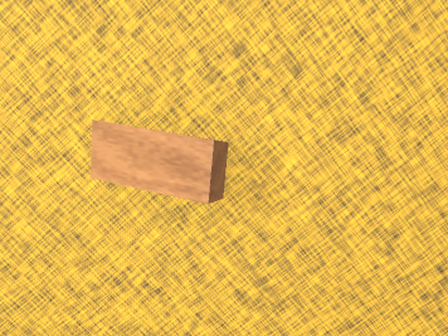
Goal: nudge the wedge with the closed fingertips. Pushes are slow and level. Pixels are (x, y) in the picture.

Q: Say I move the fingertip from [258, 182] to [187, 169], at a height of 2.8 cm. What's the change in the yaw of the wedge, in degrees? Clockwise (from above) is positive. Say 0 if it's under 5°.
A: 0
